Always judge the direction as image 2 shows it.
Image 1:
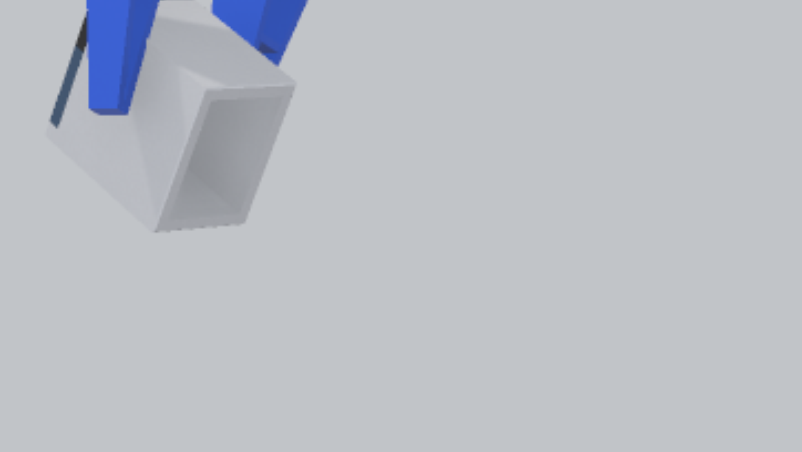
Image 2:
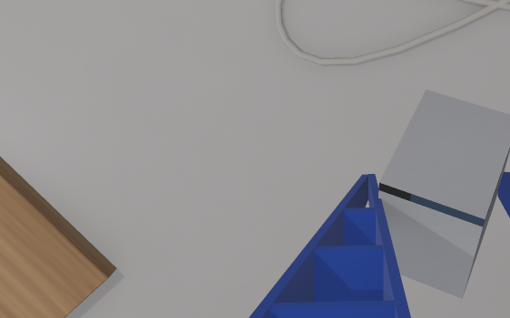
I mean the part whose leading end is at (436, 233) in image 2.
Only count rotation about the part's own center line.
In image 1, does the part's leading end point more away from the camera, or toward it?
toward

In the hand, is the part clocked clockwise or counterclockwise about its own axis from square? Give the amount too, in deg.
clockwise, 25°
